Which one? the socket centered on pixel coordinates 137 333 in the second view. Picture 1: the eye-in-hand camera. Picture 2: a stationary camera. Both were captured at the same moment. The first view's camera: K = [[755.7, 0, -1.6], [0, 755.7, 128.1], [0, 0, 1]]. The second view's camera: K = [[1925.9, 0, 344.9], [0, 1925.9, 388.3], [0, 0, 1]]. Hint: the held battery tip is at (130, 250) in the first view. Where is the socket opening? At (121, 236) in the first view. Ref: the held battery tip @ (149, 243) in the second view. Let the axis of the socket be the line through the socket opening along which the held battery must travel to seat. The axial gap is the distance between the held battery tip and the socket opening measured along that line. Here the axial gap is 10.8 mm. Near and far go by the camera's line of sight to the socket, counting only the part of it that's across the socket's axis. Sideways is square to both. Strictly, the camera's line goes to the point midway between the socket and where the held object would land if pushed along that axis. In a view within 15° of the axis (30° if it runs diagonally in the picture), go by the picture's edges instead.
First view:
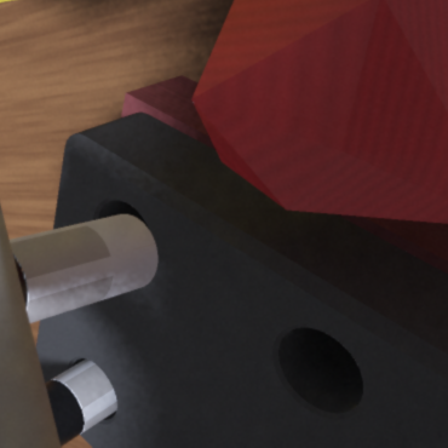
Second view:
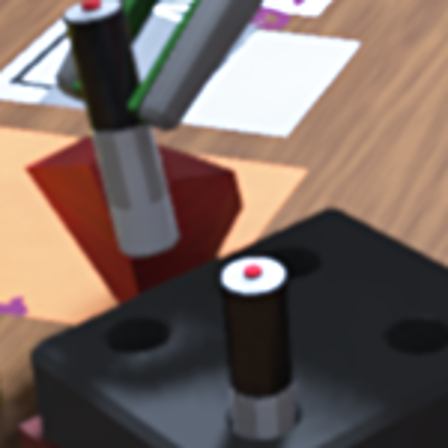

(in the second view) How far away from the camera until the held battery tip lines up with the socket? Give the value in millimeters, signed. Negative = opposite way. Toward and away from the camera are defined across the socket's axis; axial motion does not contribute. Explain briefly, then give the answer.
The second view: tip at (149, 243), socket at (137, 333)
The first view: tip at (130, 250), socket at (121, 236)
Let g be the gap along the axis, d the offset away from the second view's camera, and s the offset to the right in the second view
s ≈ 3.9 mm
In the second view it looks 15.7 mm out along the axis: 0.84 g + 0.54 d = 15.7
In the first view it looks -0.2 mm out along the axis: 0.75 g - 0.65 d - 0.09 s = -0.2
Solving: g = 10.8 mm, d = 12.2 mm
Answer: -12.2

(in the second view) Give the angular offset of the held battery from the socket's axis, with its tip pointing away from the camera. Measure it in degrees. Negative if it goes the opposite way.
-6
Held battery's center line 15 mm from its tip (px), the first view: (52, 272)
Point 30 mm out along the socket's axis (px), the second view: (119, 183)
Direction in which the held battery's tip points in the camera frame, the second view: [0.17, 0.86, 0.48]
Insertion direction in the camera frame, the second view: [0.04, 0.82, 0.57]
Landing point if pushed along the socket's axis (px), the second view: (155, 294)
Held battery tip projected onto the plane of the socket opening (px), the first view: (179, 226)
